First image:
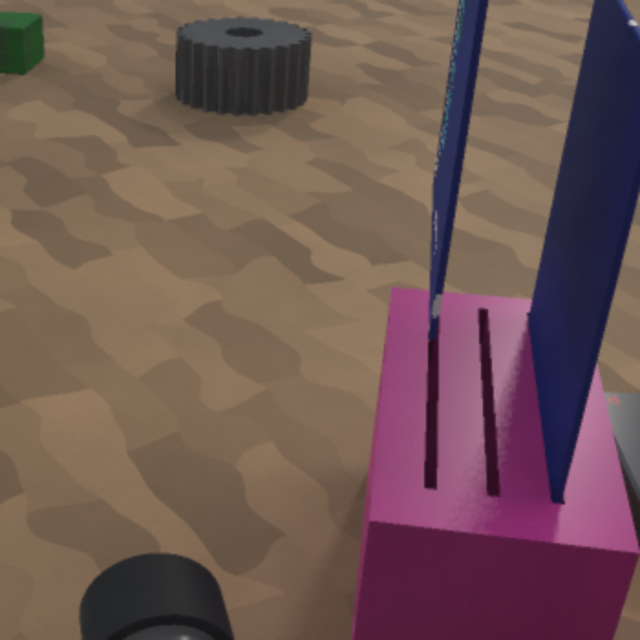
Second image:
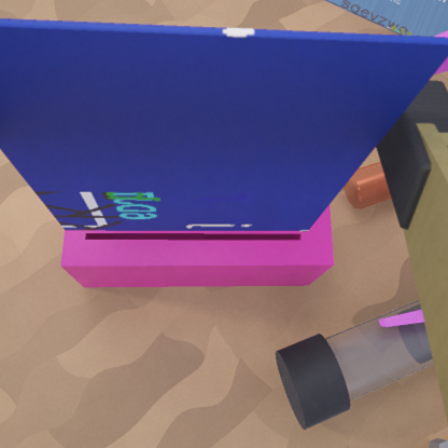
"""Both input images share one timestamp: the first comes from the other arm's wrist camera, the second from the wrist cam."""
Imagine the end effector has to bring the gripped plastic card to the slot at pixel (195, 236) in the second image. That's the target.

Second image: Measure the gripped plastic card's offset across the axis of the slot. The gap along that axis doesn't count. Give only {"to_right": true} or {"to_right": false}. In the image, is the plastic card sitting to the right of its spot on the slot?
{"to_right": false}

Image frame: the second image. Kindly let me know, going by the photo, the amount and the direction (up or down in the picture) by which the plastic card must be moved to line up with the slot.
Up, 2.6 mm
